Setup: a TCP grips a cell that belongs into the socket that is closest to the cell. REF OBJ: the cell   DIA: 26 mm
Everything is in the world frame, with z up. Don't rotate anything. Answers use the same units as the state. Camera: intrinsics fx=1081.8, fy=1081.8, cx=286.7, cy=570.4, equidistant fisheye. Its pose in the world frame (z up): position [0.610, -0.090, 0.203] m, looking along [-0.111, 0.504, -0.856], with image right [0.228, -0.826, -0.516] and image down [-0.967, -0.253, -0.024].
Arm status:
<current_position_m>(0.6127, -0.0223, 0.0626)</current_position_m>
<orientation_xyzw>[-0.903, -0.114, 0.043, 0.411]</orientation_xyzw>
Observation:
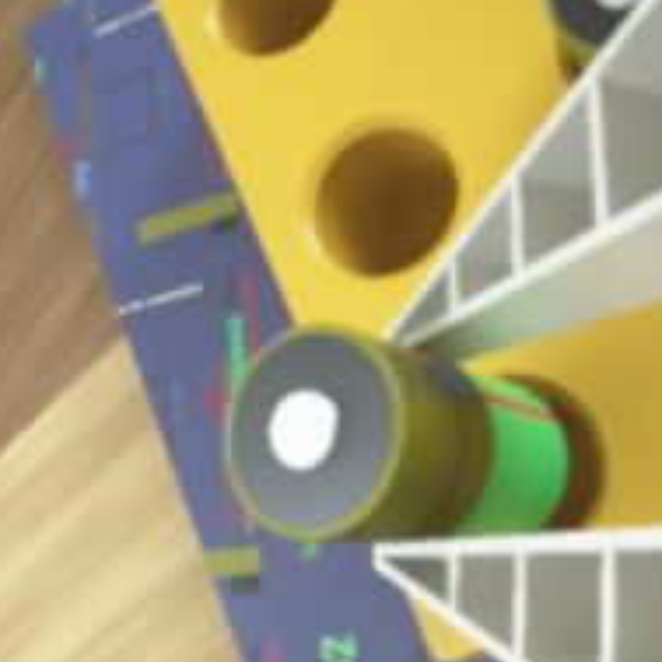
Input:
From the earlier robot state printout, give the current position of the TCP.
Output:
(0.6127, -0.0223, 0.0626)

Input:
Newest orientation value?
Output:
[-0.903, -0.114, 0.043, 0.411]
